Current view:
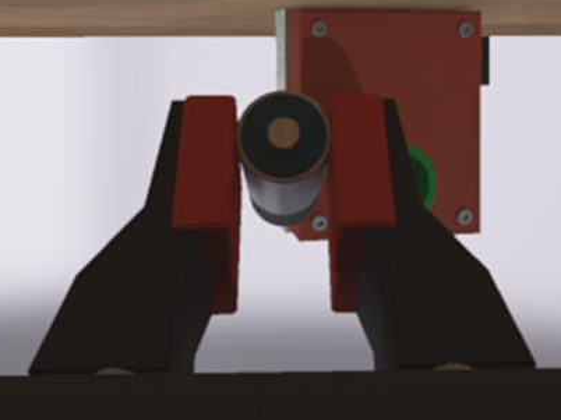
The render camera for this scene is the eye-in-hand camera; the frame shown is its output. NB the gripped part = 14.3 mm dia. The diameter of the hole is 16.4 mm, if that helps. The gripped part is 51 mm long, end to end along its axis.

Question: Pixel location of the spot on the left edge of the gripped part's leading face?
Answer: (249, 194)
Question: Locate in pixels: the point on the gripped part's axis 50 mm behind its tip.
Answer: (283, 135)
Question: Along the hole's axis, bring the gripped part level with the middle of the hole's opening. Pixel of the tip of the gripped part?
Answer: (269, 178)
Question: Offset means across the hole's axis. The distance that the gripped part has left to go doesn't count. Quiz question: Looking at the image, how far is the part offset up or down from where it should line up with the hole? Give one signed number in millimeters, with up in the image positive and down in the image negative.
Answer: +2.6 mm
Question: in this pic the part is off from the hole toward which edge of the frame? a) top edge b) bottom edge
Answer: a
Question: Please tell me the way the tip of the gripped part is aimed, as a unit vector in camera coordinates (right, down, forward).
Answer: [-0.03, 0.30, 0.95]
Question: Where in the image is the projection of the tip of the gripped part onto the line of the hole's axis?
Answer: (424, 199)
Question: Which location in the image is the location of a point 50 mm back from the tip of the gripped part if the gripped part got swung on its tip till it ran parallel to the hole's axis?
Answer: (339, 247)
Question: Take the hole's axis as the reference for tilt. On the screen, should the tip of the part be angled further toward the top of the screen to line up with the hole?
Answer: Yes
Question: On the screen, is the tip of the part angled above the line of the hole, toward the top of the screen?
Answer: No
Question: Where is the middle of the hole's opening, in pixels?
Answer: (396, 185)
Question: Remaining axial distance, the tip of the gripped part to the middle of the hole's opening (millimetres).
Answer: 20.2 mm
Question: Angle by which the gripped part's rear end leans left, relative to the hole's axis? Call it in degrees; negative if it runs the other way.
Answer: +9
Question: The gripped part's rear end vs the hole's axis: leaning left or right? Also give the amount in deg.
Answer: left, 9 degrees
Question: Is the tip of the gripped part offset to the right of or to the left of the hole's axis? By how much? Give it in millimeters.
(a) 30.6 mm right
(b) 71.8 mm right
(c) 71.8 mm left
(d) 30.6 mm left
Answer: d
